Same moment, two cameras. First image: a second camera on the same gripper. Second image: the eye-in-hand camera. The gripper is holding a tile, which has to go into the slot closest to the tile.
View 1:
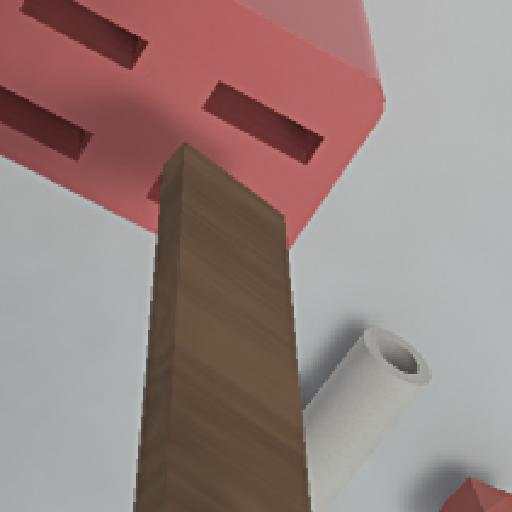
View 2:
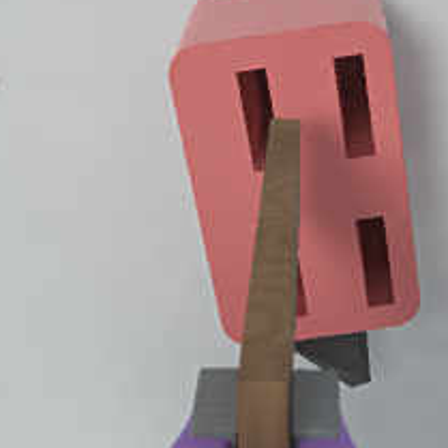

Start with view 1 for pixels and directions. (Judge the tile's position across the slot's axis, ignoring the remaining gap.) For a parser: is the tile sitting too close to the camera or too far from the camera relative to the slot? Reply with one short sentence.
It is too far from the camera.

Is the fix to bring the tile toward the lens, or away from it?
Toward the lens, 2.0 mm.

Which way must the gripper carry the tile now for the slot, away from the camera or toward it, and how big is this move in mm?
Toward the camera, 2.0 mm.

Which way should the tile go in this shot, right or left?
It should go right.

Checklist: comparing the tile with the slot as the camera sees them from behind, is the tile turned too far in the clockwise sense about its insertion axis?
Yes
